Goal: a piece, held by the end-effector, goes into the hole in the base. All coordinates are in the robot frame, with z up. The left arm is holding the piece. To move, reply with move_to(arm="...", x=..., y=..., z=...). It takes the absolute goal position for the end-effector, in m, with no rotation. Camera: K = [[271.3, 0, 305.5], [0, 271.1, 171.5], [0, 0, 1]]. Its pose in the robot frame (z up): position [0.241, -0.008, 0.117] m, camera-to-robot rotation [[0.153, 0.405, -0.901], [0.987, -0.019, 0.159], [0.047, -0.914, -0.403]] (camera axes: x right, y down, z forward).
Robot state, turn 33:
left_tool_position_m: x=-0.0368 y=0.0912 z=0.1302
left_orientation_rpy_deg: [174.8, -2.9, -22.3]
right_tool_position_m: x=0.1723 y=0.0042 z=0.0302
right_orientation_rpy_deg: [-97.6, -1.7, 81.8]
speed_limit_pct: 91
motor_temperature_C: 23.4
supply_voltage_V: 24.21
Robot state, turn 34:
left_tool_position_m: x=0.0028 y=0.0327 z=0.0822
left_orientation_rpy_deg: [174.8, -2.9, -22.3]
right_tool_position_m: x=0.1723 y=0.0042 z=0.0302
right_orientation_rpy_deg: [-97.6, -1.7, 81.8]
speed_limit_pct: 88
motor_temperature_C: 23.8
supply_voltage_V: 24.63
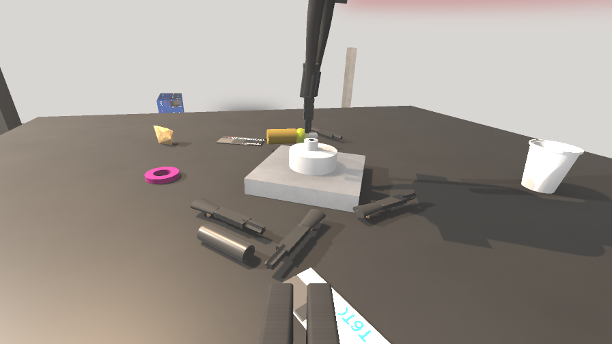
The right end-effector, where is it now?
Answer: x=0.1723 y=0.0042 z=0.0302

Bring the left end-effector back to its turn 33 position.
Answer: move_to(arm="left", x=-0.0368, y=0.0912, z=0.1302)
